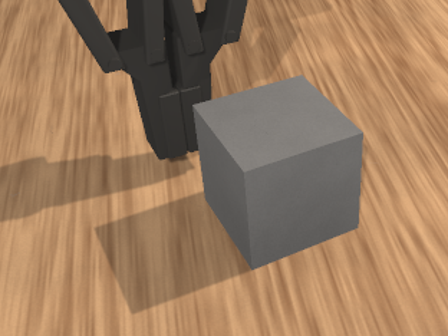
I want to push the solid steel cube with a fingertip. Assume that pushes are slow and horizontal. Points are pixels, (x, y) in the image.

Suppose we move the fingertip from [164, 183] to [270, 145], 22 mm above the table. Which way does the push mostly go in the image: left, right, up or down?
right

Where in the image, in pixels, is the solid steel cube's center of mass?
[278, 168]

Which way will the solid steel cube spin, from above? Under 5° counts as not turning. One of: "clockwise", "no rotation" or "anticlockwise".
clockwise
